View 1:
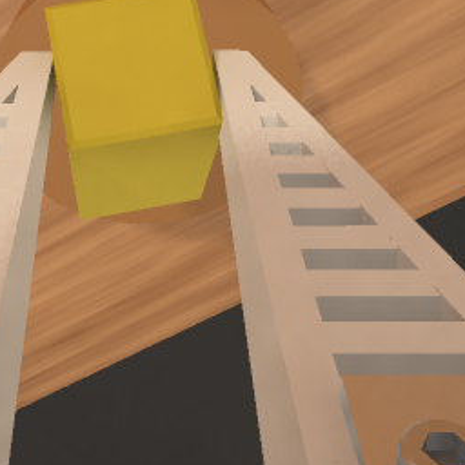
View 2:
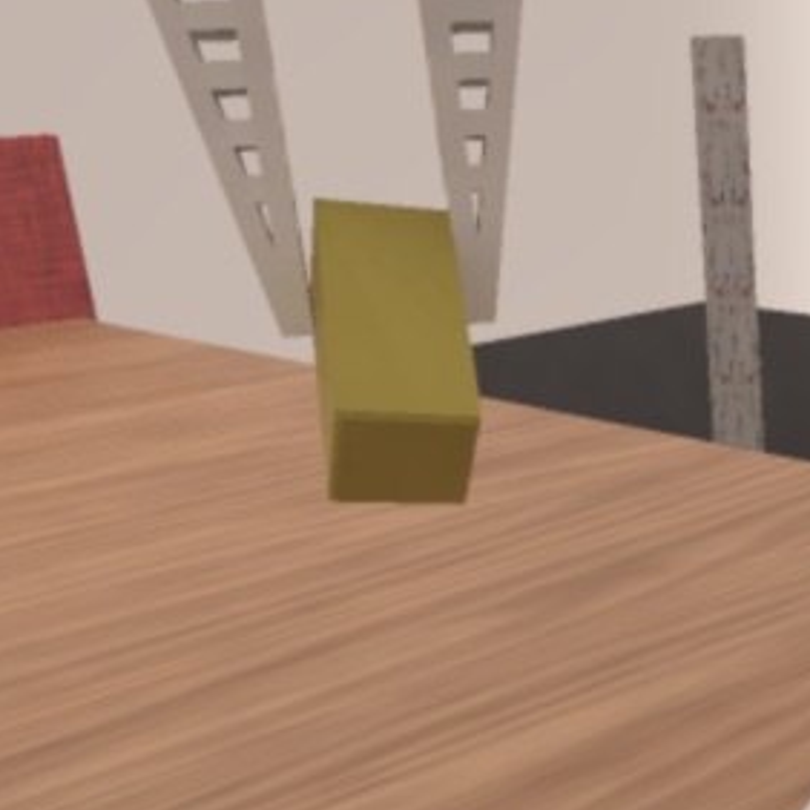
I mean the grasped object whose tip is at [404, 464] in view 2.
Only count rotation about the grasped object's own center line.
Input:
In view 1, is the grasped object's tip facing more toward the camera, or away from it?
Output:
away
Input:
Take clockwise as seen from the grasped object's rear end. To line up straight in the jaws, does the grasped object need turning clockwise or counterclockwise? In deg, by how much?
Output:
10.4° clockwise
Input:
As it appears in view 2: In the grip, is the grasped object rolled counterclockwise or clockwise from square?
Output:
clockwise
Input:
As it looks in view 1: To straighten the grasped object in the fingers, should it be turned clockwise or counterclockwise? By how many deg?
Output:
10.4° clockwise
